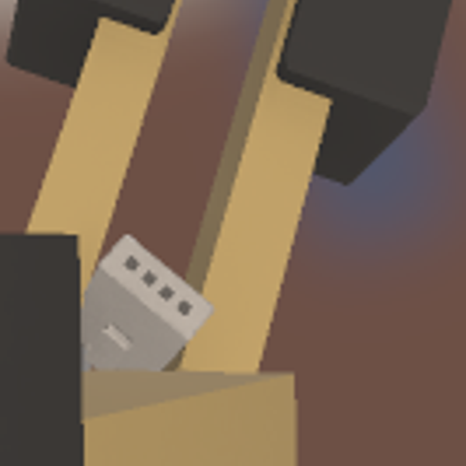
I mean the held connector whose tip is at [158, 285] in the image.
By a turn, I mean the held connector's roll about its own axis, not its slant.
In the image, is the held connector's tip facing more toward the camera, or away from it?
Toward
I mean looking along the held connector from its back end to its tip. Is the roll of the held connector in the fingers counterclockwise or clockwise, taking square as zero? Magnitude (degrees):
Counterclockwise, 22°
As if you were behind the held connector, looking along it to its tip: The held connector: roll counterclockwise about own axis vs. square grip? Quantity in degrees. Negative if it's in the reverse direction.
22
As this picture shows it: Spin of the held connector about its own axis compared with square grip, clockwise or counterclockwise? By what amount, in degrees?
Clockwise, 22°
